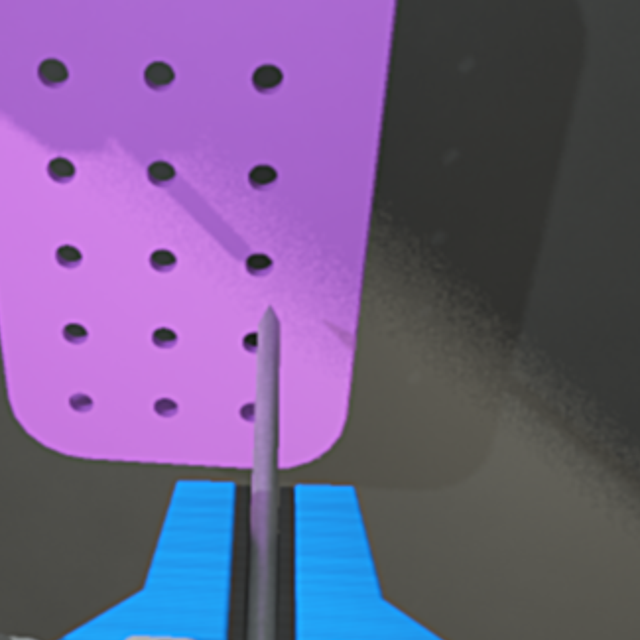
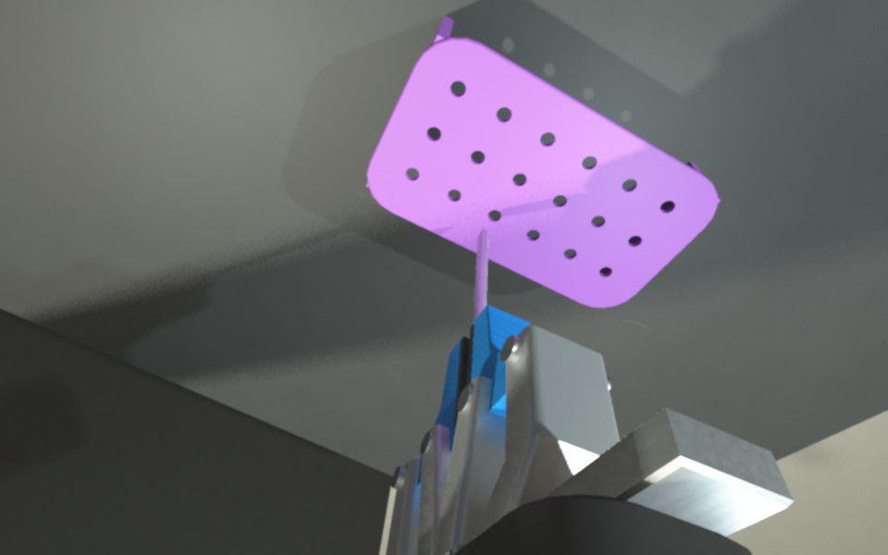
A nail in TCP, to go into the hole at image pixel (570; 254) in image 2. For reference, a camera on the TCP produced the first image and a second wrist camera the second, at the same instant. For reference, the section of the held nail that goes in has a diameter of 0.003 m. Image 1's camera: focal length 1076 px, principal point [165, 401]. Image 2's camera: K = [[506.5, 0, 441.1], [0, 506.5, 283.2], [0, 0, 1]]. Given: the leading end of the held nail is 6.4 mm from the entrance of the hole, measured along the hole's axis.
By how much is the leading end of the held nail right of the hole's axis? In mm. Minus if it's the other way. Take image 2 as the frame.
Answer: -25
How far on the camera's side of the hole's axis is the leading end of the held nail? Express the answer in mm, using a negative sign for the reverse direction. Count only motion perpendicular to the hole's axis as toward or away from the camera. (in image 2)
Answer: 17
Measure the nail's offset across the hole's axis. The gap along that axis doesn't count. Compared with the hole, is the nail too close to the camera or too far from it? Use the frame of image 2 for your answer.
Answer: Too close
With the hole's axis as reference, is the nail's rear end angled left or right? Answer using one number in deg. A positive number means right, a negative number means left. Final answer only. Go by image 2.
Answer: -0.6
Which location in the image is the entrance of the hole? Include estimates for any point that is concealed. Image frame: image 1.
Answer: [267, 79]
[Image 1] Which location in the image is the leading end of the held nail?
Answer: [270, 306]
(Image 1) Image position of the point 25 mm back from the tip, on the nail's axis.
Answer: [267, 422]
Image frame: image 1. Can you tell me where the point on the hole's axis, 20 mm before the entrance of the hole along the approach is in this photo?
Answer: [261, 151]
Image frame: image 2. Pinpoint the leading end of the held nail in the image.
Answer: [483, 228]
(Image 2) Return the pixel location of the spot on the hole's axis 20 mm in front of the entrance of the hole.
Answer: [578, 295]
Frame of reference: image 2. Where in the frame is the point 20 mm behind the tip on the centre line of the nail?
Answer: [481, 270]
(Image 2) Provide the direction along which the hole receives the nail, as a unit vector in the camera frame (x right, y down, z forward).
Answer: [0.08, -0.62, 0.78]
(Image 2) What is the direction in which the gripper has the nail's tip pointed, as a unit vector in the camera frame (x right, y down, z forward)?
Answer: [0.09, -0.64, 0.77]
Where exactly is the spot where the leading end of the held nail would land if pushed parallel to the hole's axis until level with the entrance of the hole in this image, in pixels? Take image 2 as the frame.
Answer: [483, 216]
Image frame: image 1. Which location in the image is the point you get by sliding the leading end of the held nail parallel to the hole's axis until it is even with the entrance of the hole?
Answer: [271, 280]
